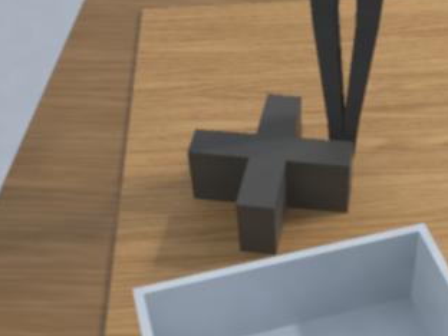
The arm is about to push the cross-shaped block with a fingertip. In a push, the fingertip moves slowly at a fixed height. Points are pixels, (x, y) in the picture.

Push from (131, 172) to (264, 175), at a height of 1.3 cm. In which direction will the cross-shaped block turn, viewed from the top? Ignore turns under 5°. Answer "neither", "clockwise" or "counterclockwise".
neither
